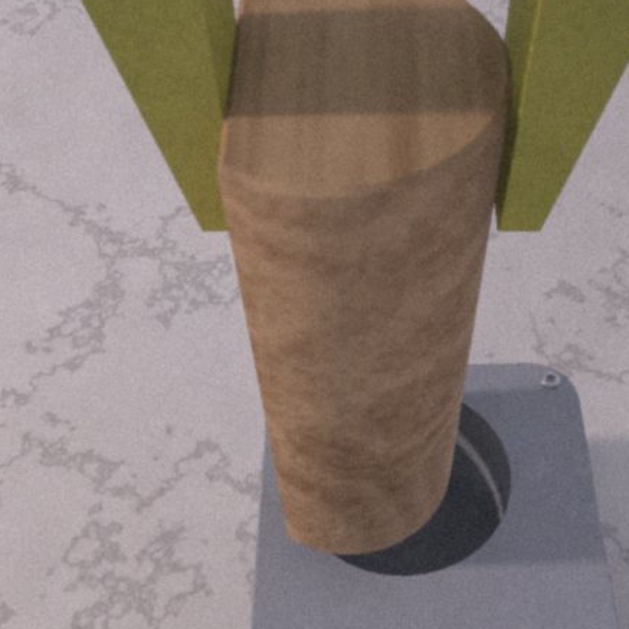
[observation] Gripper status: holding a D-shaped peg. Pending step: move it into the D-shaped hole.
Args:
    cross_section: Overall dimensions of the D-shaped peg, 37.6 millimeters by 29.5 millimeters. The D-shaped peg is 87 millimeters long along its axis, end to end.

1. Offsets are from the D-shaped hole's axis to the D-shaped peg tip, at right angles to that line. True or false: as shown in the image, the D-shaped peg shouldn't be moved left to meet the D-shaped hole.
True

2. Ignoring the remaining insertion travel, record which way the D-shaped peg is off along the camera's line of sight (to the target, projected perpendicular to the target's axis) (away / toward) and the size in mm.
Toward, 0.9 mm

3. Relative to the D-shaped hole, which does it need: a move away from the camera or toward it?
away

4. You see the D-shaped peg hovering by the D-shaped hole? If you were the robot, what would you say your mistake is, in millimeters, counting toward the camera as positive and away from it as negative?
+0.9 mm

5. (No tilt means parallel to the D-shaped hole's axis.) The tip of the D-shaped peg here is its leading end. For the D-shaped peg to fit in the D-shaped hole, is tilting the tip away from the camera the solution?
No

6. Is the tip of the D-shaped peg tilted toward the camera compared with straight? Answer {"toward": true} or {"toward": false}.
{"toward": false}

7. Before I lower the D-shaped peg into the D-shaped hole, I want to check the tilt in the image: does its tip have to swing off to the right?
Yes

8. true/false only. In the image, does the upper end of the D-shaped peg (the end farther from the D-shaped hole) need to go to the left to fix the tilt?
true
